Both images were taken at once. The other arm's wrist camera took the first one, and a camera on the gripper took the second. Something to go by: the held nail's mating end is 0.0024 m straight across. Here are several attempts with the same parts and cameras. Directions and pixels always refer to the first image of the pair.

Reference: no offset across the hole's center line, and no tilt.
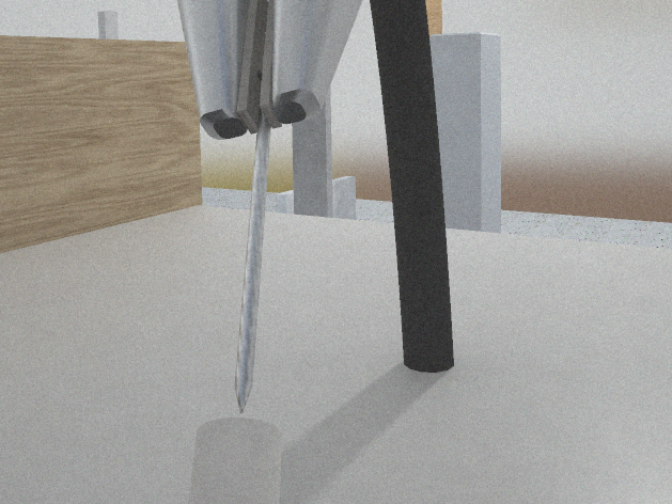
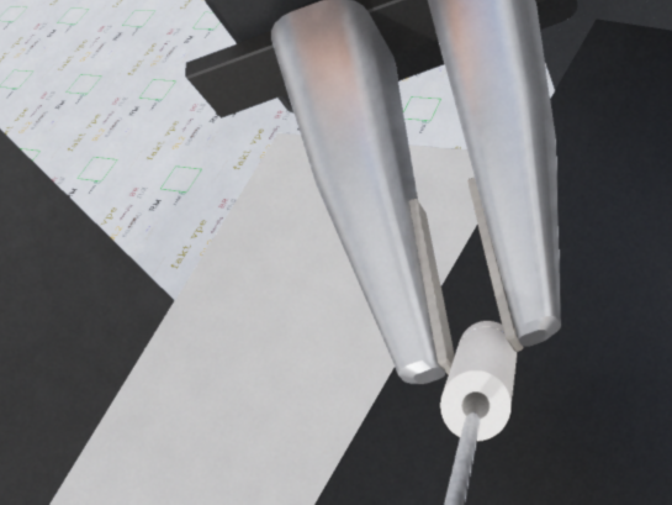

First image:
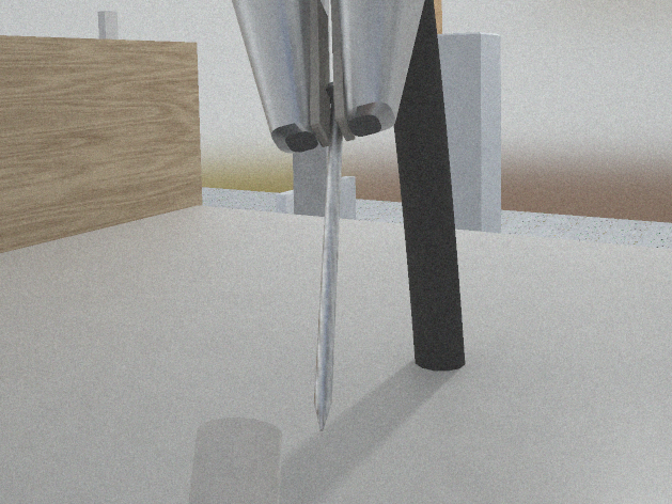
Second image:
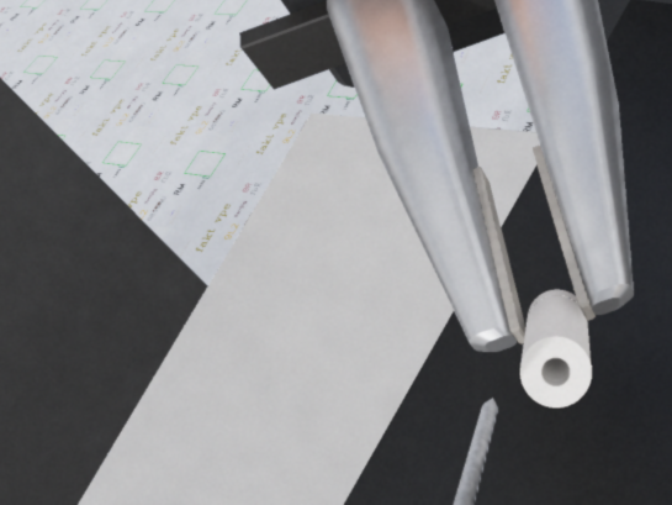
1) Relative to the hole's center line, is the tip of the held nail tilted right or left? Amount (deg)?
2° left
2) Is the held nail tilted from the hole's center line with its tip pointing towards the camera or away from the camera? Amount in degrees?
1° towards
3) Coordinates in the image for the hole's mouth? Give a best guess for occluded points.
[239, 434]
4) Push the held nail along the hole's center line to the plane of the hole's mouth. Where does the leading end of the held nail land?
[321, 435]
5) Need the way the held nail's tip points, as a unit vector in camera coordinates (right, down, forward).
[-0.04, 0.73, -0.68]

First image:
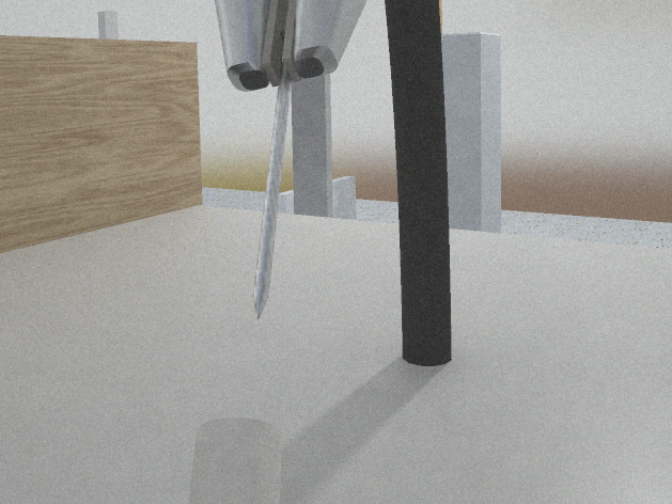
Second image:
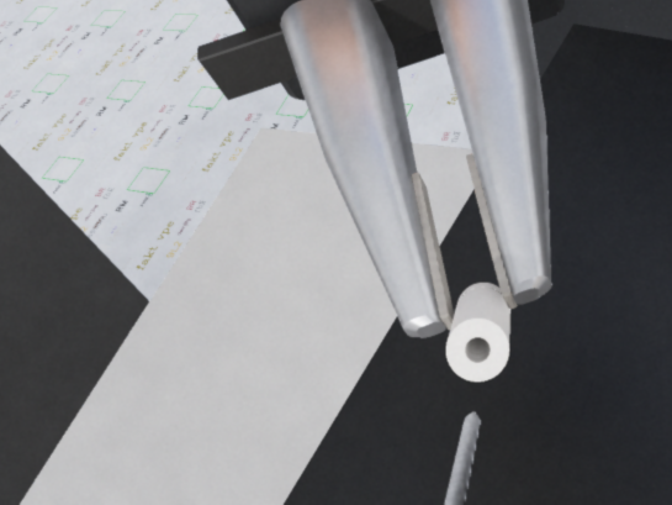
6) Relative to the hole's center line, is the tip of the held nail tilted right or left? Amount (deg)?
2° left
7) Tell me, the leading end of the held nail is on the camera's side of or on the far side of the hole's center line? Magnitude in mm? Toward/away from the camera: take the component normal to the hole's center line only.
4 mm to the far side
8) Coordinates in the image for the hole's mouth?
[239, 434]
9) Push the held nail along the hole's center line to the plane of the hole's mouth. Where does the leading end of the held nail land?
[249, 445]
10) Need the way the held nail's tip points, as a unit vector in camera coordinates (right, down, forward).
[-0.04, 0.74, -0.67]

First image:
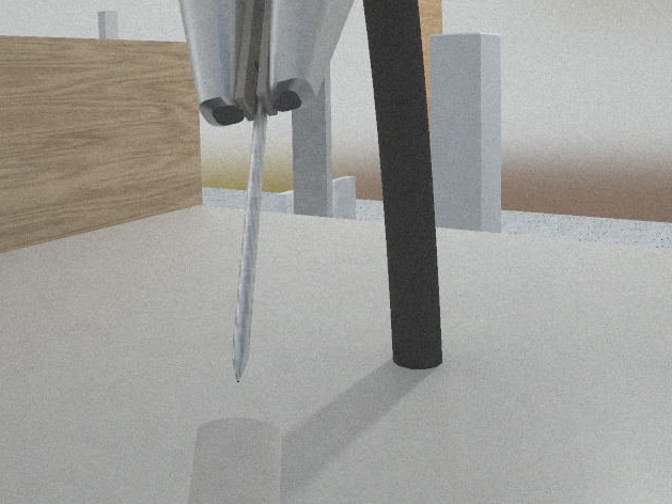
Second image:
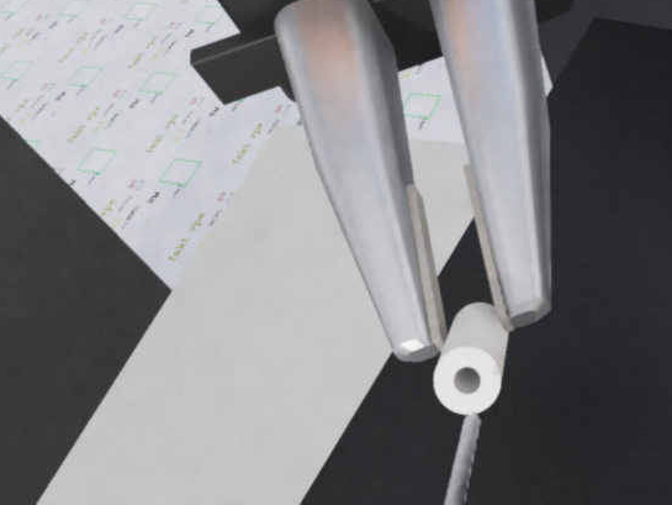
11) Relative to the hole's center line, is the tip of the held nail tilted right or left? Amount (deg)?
0°
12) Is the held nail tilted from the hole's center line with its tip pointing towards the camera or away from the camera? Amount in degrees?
0°
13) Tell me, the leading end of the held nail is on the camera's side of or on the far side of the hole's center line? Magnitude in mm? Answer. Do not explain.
3 mm to the far side
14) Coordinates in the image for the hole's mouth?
[239, 434]
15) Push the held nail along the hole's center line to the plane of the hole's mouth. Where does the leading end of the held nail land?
[232, 441]
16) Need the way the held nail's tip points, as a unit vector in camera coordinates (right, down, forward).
[0.00, 0.74, -0.67]
